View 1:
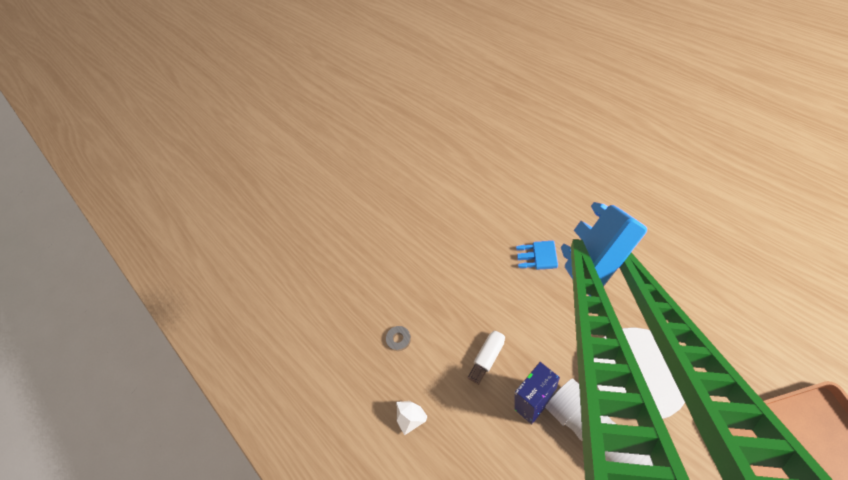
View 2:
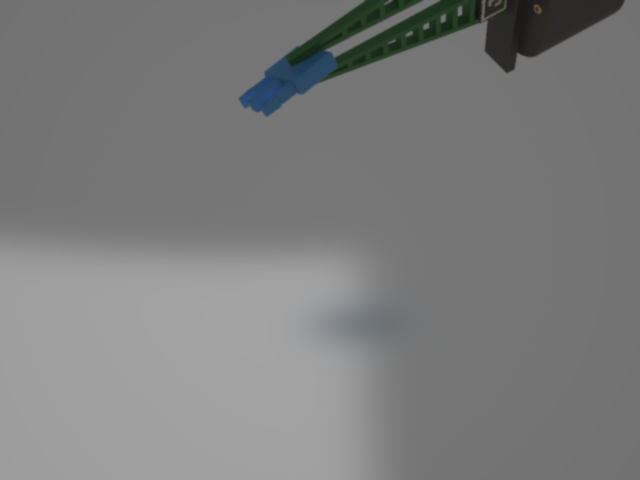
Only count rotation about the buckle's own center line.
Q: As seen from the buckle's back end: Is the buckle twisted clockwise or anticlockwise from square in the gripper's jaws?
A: clockwise
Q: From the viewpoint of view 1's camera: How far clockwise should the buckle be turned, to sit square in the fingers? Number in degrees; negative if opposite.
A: -26
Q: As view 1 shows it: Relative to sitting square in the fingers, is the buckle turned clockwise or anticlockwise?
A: clockwise
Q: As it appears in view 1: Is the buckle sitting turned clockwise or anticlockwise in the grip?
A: clockwise
